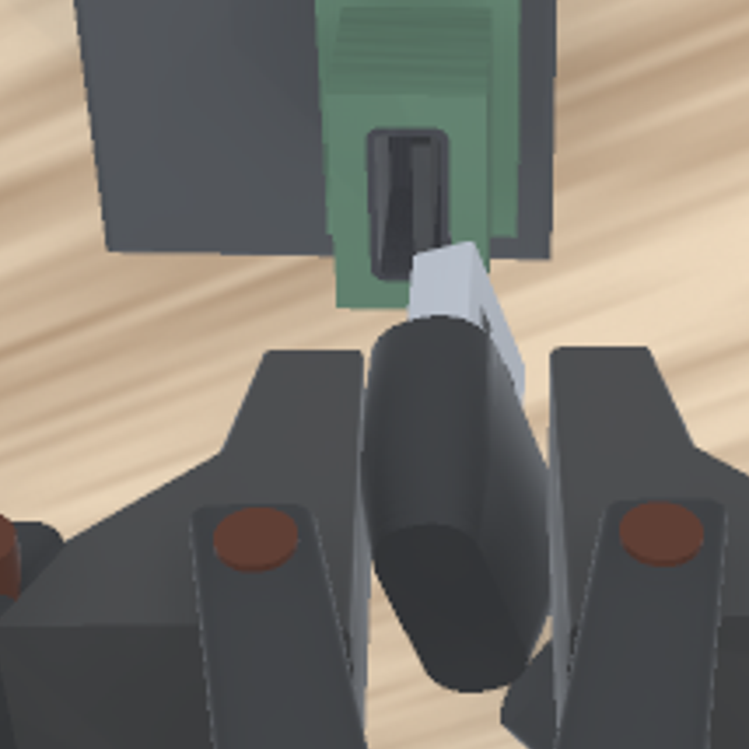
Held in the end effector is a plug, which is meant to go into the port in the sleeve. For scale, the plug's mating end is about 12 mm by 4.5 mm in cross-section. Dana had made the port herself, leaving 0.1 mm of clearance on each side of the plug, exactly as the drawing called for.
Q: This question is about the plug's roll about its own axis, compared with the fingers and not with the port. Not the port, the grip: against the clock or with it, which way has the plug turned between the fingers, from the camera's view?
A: against
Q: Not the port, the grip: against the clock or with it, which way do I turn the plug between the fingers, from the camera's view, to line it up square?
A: with
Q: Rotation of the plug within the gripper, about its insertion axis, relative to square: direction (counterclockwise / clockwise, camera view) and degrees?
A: counterclockwise, 18°
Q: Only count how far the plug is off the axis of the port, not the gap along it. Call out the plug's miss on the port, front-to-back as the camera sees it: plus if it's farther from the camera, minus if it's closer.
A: +2.6 mm
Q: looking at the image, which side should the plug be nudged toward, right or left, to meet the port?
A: left
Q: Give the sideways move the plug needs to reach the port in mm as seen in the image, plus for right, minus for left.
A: -5.1 mm
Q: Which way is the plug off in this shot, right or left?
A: It's off to the right.
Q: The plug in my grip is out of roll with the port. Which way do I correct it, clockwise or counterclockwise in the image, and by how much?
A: Clockwise, by 18°.
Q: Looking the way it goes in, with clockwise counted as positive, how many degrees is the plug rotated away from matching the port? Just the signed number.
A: -18
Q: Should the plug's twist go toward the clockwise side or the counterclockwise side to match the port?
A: clockwise
